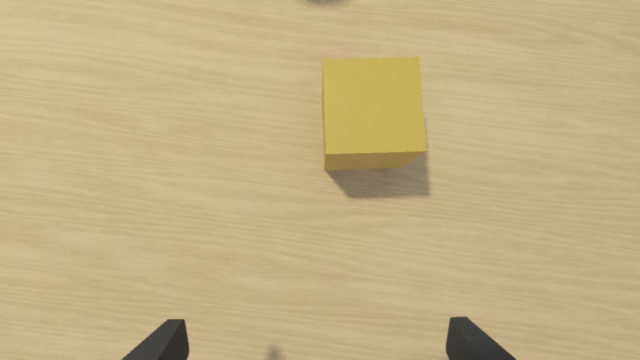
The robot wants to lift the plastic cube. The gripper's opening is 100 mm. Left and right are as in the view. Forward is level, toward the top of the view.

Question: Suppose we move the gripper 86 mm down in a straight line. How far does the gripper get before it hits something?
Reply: About 81 mm
